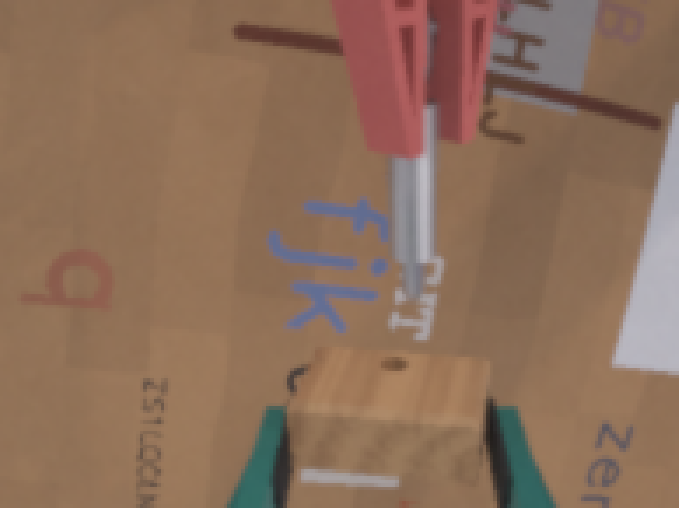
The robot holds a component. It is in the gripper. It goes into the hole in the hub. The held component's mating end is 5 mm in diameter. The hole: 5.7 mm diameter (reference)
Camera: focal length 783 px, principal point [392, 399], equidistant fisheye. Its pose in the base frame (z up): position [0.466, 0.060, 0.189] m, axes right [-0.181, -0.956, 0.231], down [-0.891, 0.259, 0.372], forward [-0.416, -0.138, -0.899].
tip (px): [413, 300]
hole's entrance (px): [394, 364]
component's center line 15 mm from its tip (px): [412, 229]
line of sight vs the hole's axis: 58°
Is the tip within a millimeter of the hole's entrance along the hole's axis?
no
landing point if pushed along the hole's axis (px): [413, 374]
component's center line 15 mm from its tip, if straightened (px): [412, 229]
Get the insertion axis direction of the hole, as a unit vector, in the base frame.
[-0.97, 0.12, -0.19]
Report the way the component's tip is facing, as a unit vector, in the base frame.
[-0.97, 0.12, -0.19]
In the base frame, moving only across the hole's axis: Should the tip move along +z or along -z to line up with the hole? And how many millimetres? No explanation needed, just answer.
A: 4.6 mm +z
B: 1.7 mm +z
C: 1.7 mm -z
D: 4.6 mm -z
D
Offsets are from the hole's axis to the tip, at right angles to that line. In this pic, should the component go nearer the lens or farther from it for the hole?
Farther
